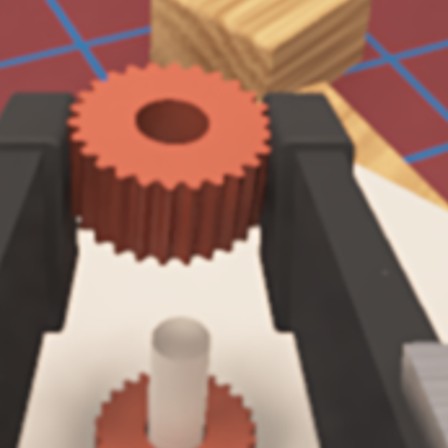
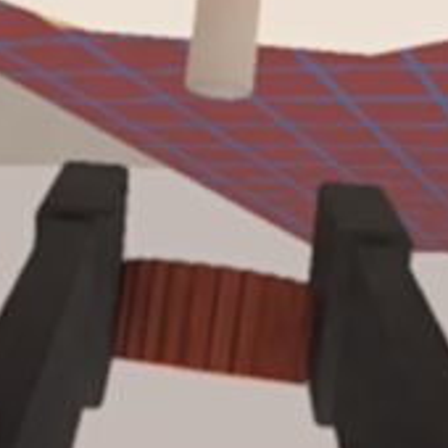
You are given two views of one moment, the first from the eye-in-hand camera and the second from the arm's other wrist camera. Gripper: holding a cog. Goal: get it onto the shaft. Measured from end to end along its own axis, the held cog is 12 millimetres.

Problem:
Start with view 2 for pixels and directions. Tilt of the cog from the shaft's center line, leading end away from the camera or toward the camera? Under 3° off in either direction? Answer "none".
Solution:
none
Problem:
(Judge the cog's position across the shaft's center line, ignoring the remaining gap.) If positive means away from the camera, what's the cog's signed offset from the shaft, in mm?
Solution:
+3.8 mm
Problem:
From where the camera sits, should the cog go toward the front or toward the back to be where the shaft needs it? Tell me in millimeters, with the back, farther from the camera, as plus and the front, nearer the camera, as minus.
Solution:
-3.8 mm
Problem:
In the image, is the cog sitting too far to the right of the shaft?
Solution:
Yes
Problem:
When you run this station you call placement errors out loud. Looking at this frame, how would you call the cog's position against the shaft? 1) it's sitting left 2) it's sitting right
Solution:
2
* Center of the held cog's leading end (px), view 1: (166, 198)
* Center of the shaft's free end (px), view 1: (181, 338)
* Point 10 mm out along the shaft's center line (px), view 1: (184, 286)
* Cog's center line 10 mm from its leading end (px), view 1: (171, 133)
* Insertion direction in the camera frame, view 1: [-0.03, 0.79, 0.61]
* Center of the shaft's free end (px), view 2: (218, 88)
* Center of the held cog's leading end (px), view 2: (220, 274)
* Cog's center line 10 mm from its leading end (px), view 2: (208, 358)
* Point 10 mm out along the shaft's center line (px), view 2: (209, 170)
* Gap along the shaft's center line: 21.6 mm
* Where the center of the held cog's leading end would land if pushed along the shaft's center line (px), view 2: (238, 99)
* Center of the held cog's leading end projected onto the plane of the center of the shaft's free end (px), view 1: (161, 317)
